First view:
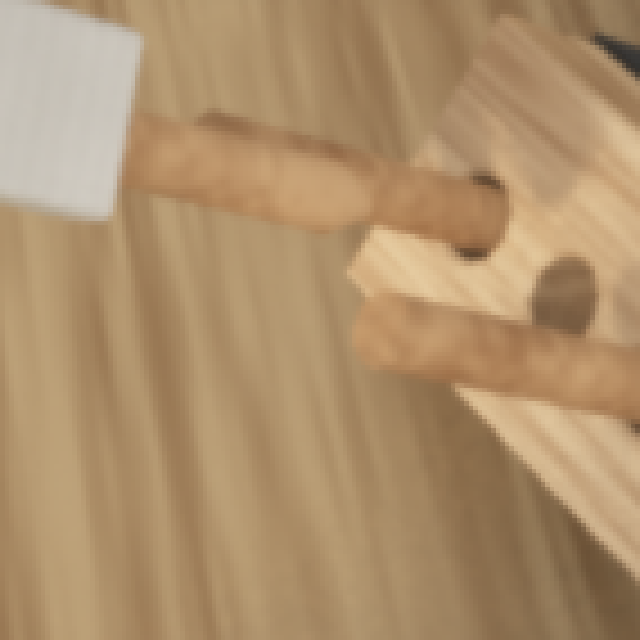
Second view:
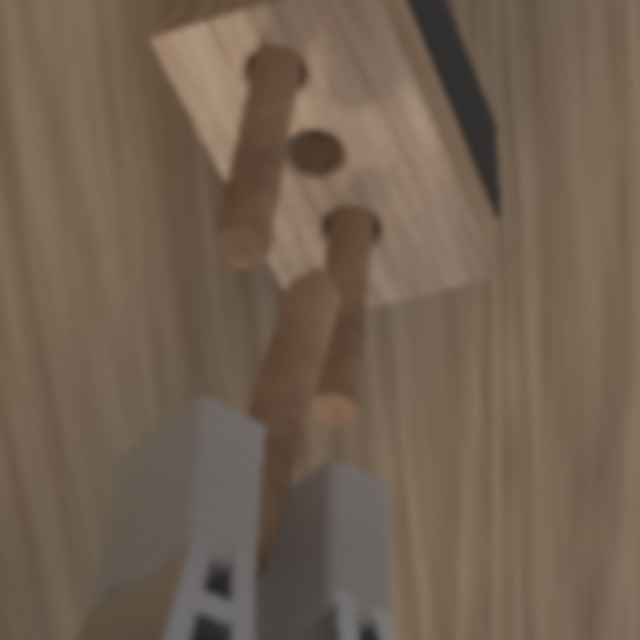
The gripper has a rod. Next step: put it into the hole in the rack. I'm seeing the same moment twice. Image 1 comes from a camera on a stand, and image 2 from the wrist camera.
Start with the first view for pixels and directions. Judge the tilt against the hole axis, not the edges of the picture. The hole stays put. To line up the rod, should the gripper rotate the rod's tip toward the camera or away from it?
Rotate the tip 6.8° away from the camera.

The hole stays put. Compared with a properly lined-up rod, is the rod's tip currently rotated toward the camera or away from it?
The tip is rotated 6.8° toward the camera.

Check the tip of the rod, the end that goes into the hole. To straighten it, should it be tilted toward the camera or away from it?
Away from it

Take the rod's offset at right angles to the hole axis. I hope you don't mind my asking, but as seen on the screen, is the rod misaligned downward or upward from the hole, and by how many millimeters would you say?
Upward, 3.4 mm

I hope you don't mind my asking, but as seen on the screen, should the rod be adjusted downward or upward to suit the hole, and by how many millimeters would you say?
Downward, 3.4 mm
